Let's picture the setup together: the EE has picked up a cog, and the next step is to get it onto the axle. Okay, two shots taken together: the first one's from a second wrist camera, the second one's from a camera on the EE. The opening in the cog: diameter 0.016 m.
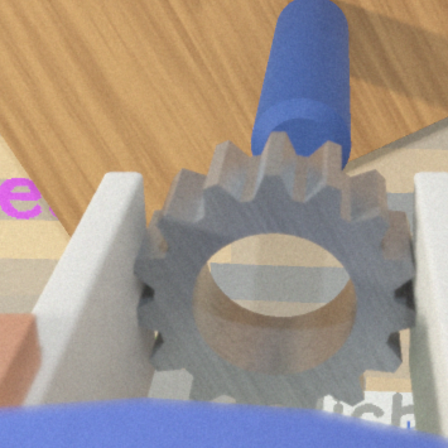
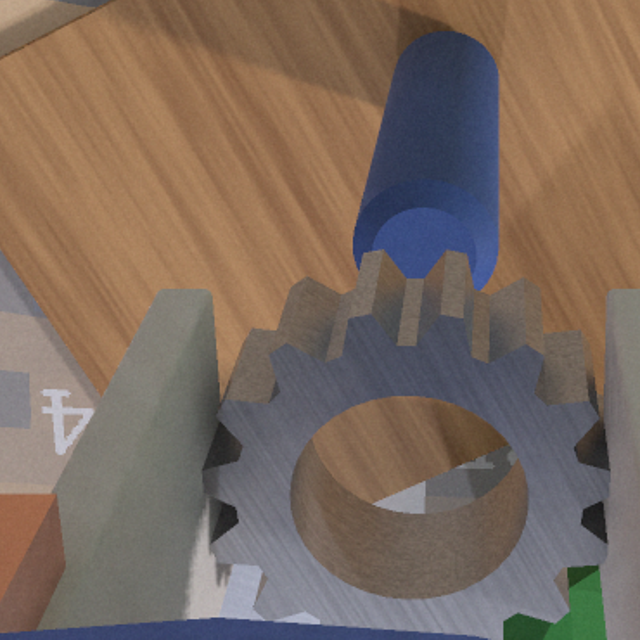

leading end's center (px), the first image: x=280, y=252
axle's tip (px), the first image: x=300, y=151
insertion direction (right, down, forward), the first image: [0.00, -0.33, 0.94]
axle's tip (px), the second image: x=424, y=256
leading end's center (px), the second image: x=417, y=421
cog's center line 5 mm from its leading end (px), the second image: x=413, y=460
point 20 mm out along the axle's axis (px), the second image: x=410, y=363
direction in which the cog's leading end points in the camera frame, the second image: [0.00, -0.33, 0.94]
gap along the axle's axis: 0.0272 m
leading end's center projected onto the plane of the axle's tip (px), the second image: x=434, y=263
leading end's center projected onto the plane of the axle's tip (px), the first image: x=293, y=145
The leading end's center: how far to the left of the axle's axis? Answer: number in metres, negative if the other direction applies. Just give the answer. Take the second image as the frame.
-0.0010
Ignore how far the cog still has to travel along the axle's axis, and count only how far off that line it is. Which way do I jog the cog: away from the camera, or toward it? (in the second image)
toward
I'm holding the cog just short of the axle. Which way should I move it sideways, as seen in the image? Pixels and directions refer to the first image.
Right.
